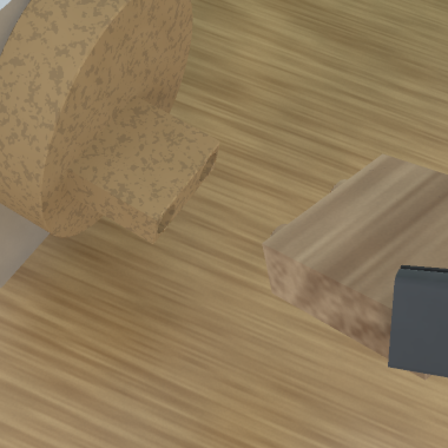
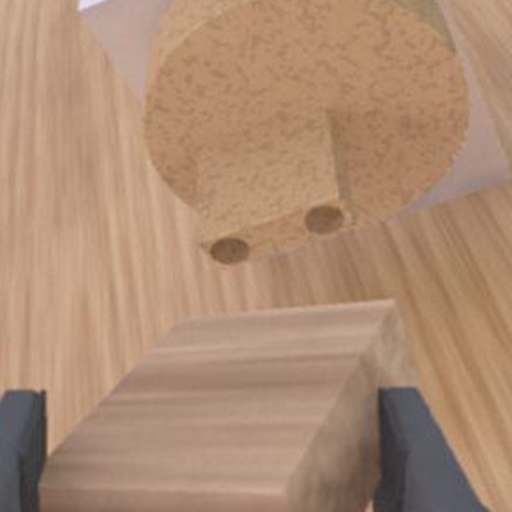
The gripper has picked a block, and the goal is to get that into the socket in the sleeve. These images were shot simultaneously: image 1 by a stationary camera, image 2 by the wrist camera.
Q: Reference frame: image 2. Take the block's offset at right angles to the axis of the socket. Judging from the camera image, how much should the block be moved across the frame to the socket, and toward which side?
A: 5.3 mm toward the left

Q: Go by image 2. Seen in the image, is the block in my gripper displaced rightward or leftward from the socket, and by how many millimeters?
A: Rightward, 5.3 mm

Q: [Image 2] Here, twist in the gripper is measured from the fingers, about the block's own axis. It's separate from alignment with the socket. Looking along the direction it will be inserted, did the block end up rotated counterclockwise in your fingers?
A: Yes

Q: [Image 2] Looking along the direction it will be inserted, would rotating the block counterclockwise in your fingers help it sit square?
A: No

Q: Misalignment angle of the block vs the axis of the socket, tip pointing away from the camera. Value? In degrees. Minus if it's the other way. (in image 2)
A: 22

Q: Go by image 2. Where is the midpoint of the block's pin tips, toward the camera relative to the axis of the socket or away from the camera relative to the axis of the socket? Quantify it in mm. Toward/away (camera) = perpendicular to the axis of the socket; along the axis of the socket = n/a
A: Toward, 9.7 mm

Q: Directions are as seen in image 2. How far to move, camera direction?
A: 9.7 mm away from the camera.

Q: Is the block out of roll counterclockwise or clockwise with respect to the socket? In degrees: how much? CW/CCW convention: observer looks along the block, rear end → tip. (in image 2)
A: 0°
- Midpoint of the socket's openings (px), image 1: (187, 192)
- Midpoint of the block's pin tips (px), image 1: (309, 215)
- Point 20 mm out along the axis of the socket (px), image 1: (245, 225)
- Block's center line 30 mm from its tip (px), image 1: (395, 253)
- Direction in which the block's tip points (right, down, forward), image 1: [-0.56, -0.46, 0.69]
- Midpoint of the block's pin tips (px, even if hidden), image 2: (309, 332)
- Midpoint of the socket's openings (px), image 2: (276, 235)
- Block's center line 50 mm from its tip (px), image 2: (185, 506)
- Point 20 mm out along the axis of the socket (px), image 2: (281, 305)
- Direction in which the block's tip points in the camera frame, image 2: [0.41, -0.28, 0.87]
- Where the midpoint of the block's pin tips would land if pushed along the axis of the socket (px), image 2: (297, 204)
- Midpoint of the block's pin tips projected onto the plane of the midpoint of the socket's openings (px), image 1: (205, 158)

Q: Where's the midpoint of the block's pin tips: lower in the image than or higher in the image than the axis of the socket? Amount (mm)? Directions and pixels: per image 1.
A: Higher, 11.0 mm

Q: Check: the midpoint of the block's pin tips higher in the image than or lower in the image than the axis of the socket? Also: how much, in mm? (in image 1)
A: Higher, 11.0 mm
